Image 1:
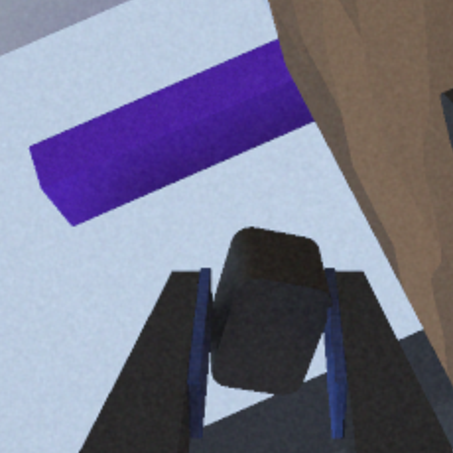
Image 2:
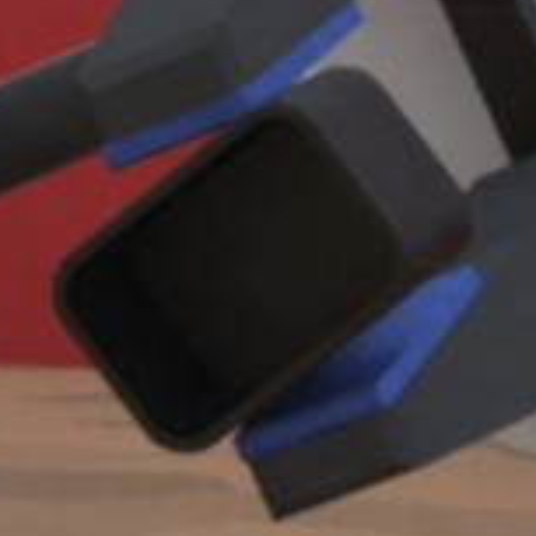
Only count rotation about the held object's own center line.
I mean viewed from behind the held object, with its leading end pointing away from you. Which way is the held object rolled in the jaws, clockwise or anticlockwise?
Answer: Clockwise
